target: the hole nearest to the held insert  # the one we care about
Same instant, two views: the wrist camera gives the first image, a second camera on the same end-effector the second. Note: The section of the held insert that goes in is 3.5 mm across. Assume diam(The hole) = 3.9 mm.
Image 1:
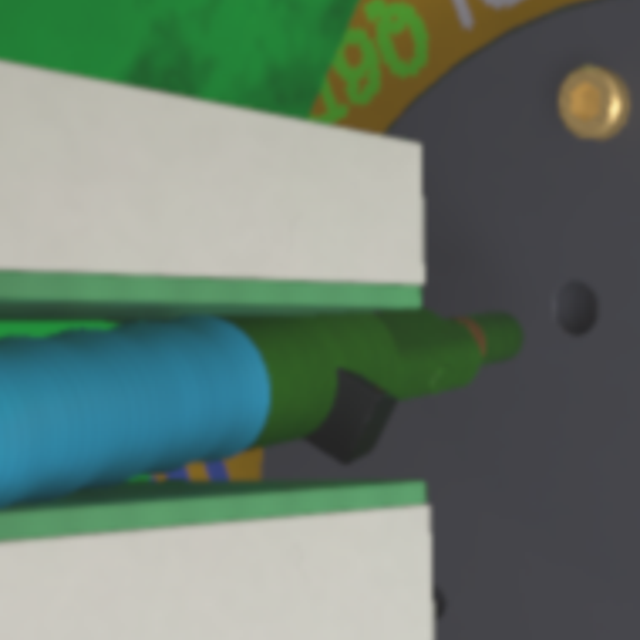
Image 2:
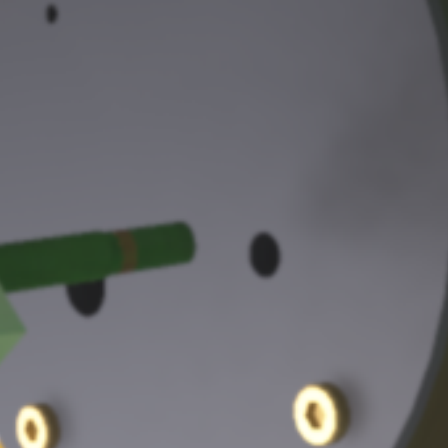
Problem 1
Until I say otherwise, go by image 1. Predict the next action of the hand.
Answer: Tilt the held insert's rear end 3.3 deg toward the top of the picture and 10.3 deg away from the viewer, pivoting on its tip. Move the held insert 1.7 mm toward the top of the picture. Then slide it straight in.
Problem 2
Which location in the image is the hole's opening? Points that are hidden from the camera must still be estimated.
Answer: (575, 308)
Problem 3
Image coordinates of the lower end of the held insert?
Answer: (500, 336)
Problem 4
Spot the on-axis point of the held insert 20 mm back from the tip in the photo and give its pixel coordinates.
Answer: (324, 367)
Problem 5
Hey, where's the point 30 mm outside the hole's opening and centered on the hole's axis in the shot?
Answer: (241, 321)
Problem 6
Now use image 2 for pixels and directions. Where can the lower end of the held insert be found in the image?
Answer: (185, 242)
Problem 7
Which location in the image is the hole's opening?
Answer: (264, 254)
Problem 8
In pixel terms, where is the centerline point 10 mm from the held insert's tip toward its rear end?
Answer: (68, 259)
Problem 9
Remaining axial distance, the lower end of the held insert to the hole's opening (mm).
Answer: 7.6 mm
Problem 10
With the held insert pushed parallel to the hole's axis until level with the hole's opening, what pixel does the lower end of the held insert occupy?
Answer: (257, 236)
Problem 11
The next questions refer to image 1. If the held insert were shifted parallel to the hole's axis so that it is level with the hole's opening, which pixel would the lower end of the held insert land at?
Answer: (571, 331)
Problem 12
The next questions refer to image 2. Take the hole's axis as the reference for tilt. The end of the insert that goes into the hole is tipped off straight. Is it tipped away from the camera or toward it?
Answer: toward
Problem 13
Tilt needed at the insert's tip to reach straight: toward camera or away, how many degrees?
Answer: Away, 10.2°
